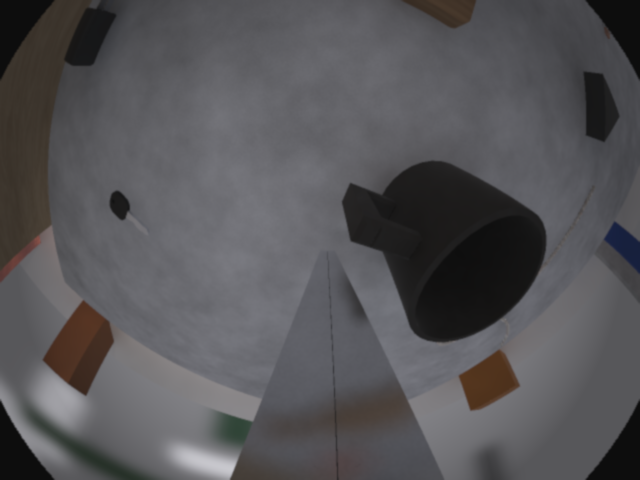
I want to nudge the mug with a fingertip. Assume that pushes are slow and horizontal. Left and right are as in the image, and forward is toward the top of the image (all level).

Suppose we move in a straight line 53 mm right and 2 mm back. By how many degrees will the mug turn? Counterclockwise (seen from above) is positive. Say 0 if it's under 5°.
0

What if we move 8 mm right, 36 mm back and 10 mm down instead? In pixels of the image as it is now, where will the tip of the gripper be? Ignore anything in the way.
[338, 295]

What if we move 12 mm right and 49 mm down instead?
[343, 212]

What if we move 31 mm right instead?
[390, 256]
